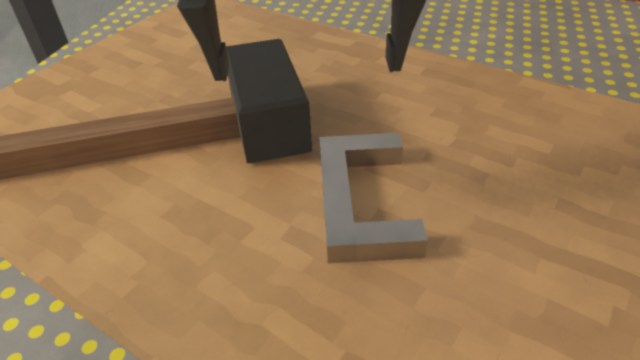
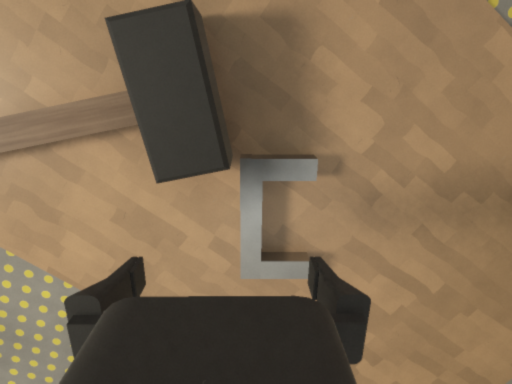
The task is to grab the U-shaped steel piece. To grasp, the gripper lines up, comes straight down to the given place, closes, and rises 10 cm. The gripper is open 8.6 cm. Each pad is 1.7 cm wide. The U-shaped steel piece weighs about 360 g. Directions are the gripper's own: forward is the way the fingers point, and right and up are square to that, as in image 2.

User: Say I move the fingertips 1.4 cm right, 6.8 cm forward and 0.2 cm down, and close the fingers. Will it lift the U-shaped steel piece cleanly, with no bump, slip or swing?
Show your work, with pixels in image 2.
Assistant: Open fingertips: (193, 220) and (310, 220)
Their height above the table: 2.5 cm
Way in: clear.
Between the pads: nothing. They close 0.9 cm short of it.
Answer: No

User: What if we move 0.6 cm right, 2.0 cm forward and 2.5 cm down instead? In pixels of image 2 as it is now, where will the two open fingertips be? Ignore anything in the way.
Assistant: (168, 287) and (309, 286)

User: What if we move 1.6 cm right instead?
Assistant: (176, 270) and (338, 269)

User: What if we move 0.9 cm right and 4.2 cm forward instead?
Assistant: (178, 234) and (310, 234)

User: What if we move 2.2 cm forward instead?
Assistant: (155, 249) and (301, 249)
